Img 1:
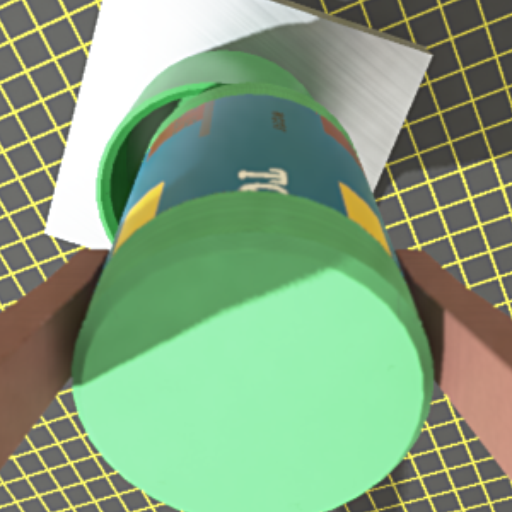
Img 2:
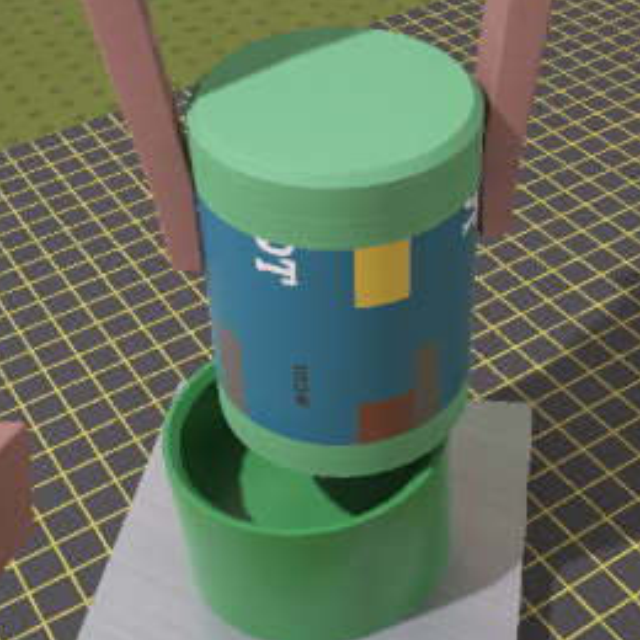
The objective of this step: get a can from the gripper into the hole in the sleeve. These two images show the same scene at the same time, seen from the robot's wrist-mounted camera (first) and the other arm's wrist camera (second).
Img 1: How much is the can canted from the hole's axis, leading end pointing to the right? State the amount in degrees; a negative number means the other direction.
-3
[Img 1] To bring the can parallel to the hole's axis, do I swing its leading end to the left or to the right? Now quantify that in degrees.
3° right
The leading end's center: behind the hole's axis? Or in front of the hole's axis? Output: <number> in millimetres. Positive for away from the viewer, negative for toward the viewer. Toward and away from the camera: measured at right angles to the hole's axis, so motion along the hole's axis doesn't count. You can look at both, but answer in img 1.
-7
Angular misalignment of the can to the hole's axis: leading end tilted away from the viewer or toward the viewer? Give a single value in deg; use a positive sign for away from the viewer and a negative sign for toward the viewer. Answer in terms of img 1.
-1
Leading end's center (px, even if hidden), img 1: [250, 184]
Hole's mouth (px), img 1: [214, 199]
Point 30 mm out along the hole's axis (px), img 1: [201, 257]
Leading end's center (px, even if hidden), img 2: [344, 388]
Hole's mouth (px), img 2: [305, 421]
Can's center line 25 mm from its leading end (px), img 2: [342, 301]
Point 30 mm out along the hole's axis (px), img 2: [292, 314]
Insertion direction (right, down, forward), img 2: [0.05, 0.80, 0.59]
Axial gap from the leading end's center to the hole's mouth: 3 mm
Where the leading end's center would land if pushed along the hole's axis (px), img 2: [345, 396]
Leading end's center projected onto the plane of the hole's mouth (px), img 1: [251, 180]
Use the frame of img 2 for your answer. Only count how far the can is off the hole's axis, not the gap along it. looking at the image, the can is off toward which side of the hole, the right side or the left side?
the right side
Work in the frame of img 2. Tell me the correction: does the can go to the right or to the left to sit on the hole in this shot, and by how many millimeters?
To the left, 9 millimeters
